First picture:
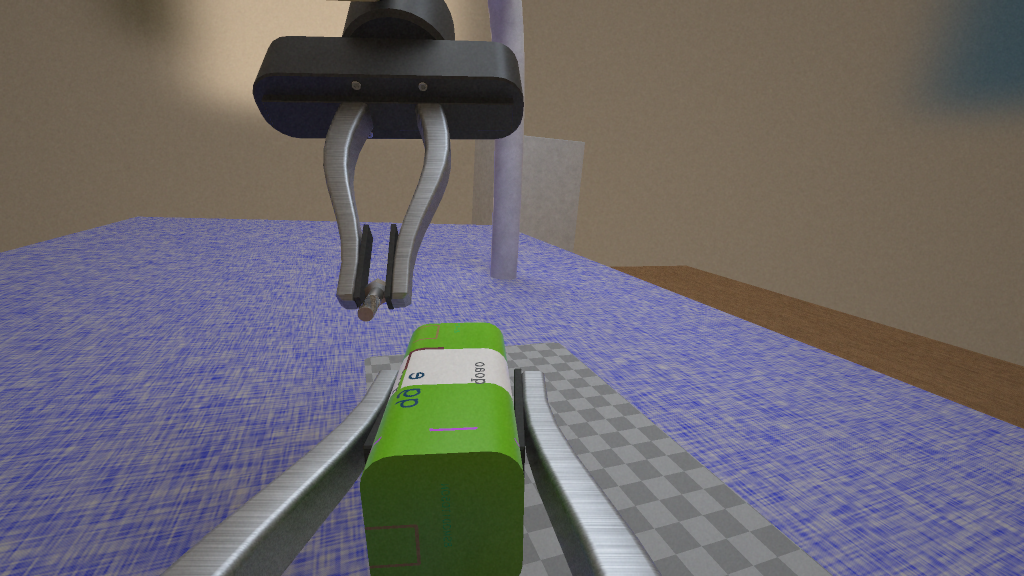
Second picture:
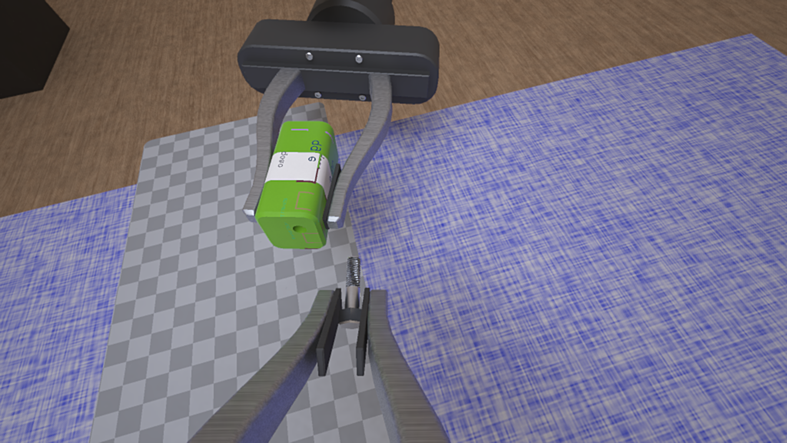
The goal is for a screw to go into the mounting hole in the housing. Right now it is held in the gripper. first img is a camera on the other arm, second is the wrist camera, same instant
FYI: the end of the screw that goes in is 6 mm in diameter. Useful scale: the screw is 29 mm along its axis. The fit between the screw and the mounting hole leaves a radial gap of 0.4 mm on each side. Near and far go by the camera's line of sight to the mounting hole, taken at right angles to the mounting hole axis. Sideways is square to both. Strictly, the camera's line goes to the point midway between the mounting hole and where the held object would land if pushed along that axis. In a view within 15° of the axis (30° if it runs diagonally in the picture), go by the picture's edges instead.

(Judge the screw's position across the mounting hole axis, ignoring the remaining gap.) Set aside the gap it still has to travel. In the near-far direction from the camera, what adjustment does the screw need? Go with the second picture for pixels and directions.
Move it farther from the camera.
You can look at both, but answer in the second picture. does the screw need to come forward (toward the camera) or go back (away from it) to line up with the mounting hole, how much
back, 14.7 mm
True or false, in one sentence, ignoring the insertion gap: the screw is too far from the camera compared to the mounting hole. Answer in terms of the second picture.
False, it is not too far from the camera.
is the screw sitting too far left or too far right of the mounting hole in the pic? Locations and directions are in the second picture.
too far right
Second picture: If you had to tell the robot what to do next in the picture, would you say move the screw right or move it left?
I'd say move it left.
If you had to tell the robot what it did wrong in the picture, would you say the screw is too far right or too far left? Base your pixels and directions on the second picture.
I'd say it's too far right.
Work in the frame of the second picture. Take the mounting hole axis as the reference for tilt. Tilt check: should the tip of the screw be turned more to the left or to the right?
right
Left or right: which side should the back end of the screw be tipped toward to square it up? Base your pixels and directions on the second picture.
Left
